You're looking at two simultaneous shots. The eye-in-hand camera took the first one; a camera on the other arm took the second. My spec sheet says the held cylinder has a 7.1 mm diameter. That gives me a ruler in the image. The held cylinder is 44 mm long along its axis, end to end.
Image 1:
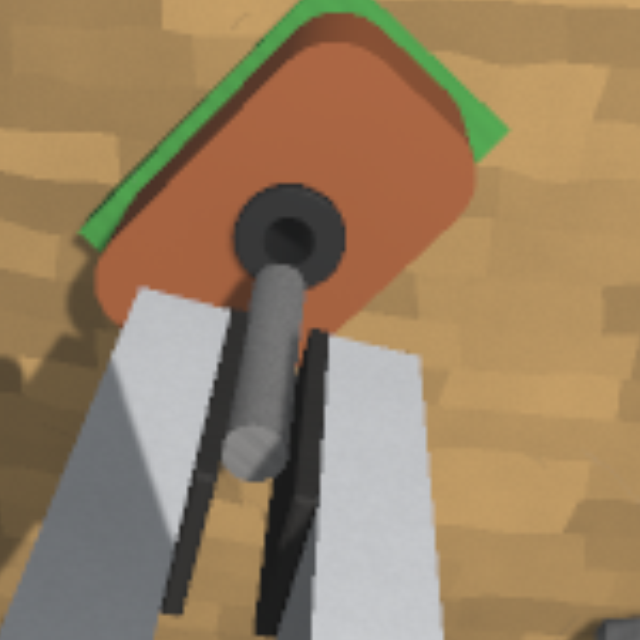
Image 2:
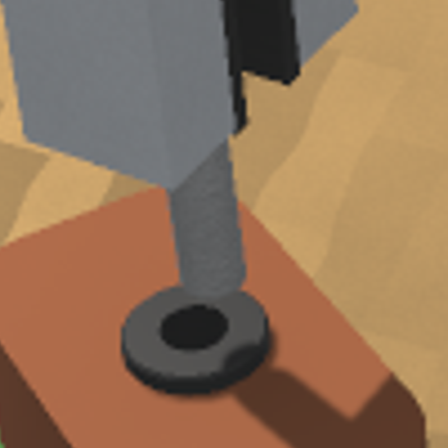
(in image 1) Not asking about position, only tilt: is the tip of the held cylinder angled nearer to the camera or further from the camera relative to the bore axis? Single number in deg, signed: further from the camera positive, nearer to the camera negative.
1
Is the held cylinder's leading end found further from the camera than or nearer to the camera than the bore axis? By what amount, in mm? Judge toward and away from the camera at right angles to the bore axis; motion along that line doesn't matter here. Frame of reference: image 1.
further, 3.5 mm
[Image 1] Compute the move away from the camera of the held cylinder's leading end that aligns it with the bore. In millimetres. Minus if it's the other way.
-3.5
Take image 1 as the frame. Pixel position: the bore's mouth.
x=289, y=241
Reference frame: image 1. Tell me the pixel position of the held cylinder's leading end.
x=279, y=287
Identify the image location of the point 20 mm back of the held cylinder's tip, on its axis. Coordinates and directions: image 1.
x=269, y=353
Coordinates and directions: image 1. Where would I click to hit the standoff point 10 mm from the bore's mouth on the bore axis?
x=284, y=269
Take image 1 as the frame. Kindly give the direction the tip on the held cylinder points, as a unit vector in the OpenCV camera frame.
[0.00, -0.23, 0.97]
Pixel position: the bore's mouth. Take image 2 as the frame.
x=194, y=327
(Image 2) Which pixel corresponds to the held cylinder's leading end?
x=213, y=276
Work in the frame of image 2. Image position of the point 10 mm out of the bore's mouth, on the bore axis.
x=184, y=255
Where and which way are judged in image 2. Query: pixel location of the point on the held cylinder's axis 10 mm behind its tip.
x=202, y=201
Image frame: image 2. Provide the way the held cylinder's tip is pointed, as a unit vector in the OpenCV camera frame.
[0.10, 0.84, 0.53]
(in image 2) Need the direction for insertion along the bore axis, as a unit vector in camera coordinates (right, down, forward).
[0.09, 0.84, 0.54]
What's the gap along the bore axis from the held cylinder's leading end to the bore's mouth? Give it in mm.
8.4 mm
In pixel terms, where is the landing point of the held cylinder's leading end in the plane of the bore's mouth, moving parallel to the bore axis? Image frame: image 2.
x=221, y=337
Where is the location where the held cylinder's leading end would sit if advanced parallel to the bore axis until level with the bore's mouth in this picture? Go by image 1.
x=283, y=263
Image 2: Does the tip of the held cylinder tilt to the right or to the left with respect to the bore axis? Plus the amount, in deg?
right, 1°
